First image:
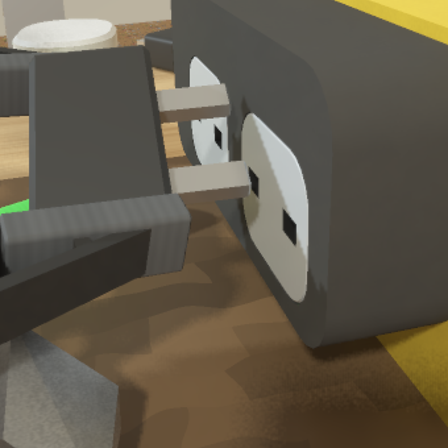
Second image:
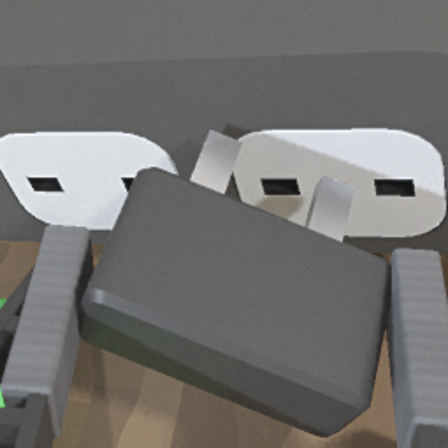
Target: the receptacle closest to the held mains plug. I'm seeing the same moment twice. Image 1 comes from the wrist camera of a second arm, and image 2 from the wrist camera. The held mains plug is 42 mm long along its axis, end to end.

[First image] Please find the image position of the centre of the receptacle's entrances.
(270, 203)

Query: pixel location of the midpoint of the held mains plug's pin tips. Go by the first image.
(238, 137)

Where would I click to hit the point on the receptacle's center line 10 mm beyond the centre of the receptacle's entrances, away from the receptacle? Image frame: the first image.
(224, 210)

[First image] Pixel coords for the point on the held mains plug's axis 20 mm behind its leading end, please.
(143, 147)

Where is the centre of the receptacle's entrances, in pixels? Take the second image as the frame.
(336, 187)

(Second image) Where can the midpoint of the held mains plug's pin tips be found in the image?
(279, 162)

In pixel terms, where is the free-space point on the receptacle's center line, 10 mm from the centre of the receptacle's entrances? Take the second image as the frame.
(331, 229)

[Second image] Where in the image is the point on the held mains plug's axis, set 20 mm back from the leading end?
(251, 253)

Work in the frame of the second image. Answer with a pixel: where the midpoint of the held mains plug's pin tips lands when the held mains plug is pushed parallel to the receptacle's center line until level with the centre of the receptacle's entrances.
(283, 145)

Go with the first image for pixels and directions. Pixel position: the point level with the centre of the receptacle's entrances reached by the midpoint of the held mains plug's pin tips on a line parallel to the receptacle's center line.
(257, 134)

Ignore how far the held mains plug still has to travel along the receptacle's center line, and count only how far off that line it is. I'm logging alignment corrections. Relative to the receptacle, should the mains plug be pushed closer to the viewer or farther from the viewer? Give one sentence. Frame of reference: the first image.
It should be pushed closer to the viewer.

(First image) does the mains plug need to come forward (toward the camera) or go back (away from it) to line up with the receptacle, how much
forward, 2.3 mm

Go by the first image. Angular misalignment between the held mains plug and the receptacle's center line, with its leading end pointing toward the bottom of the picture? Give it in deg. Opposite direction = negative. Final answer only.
+1

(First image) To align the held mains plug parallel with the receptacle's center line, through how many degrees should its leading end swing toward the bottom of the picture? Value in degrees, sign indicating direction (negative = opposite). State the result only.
-1

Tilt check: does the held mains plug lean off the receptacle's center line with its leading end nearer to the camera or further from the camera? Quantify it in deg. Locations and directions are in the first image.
6° nearer

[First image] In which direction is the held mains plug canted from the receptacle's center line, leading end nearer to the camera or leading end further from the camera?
nearer

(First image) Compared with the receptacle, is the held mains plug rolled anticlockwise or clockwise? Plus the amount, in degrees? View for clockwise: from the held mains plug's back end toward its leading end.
28° clockwise

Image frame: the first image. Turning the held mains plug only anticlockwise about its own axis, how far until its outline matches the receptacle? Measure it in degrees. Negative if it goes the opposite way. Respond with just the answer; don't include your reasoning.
+28

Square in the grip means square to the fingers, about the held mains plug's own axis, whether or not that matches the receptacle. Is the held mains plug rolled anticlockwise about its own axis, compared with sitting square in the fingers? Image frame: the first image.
no

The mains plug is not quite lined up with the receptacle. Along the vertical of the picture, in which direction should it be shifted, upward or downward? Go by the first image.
Downward

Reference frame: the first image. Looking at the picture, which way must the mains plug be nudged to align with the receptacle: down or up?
Down
